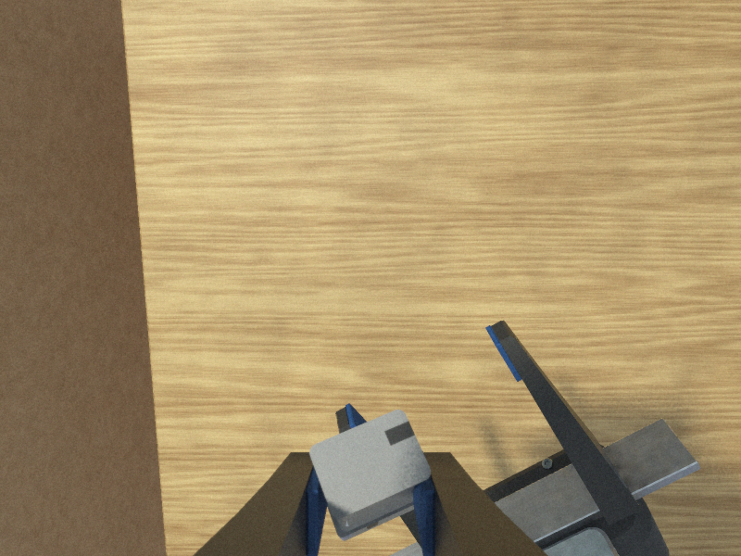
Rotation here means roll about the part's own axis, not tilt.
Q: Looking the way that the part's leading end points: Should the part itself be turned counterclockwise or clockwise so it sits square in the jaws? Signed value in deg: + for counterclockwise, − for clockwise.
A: -23.0
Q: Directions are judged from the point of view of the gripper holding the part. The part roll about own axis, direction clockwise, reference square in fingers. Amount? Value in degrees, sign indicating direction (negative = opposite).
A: -23.0
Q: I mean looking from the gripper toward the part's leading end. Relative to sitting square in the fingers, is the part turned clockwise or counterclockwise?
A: counterclockwise
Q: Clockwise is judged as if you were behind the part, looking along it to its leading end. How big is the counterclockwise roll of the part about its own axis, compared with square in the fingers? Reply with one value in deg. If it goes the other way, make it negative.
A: 23.0
